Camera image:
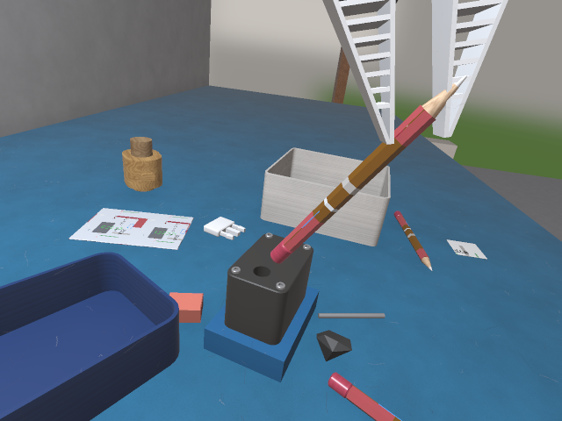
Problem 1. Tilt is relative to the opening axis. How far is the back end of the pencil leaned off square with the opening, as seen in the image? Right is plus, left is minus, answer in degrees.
30.1°

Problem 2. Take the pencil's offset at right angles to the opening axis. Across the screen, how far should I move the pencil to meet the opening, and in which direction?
8 mm to the left

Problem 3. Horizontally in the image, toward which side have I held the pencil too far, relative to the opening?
The right.

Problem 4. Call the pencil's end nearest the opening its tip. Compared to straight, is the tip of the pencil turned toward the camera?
No
